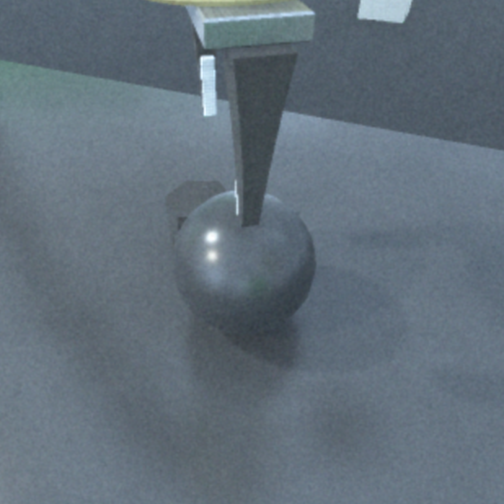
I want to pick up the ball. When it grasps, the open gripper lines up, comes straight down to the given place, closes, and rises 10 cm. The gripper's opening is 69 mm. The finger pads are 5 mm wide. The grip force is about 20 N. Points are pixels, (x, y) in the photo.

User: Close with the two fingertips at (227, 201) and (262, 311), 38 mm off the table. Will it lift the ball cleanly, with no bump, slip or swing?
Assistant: Yes
